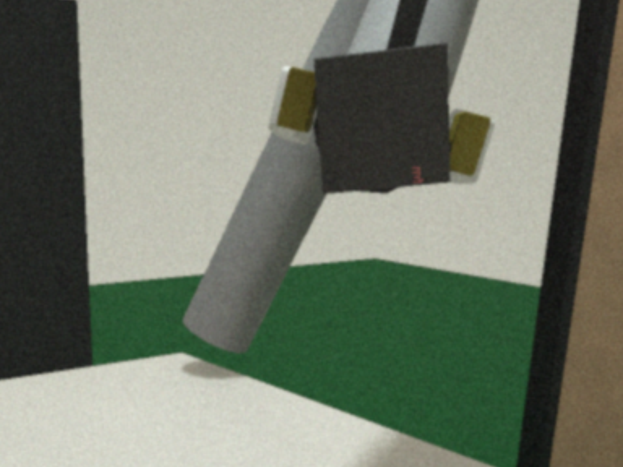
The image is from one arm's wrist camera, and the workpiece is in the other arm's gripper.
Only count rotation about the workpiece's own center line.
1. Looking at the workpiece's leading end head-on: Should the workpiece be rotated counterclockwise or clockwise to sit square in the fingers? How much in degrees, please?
Clockwise, 19 degrees
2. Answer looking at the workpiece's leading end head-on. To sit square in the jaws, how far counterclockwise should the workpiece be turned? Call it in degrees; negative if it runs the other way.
-19
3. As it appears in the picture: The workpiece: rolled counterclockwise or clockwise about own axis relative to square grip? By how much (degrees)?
Counterclockwise, 19 degrees
